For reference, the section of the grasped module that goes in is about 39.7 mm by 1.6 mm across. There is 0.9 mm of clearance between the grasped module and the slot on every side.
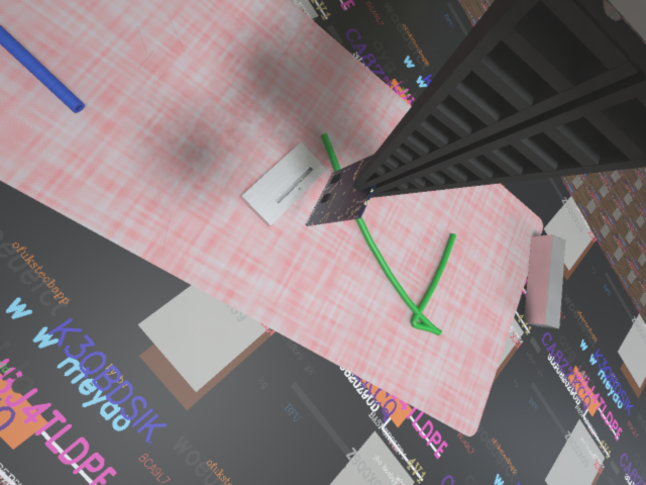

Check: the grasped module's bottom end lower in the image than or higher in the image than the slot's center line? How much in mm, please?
Lower, 22.2 mm
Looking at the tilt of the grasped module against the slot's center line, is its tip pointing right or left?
Left
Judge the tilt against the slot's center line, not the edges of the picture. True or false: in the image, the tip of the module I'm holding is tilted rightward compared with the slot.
False
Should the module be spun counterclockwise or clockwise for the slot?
Clockwise
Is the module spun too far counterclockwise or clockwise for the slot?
Counterclockwise
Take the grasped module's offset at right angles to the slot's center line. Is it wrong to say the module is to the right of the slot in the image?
No
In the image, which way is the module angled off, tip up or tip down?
Tip up
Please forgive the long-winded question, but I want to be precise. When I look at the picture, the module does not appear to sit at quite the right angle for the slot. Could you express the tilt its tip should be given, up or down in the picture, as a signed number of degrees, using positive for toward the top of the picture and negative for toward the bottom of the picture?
-6°
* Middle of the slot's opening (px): (294, 184)
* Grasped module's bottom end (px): (319, 199)
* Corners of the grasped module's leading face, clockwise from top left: (331, 173), (333, 174), (307, 226), (304, 225)
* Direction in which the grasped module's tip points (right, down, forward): [-0.41, 0.01, 0.91]
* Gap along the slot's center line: 45.7 mm
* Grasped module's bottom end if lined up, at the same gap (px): (316, 165)
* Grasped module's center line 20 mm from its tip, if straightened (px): (332, 191)
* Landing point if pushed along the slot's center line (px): (297, 212)
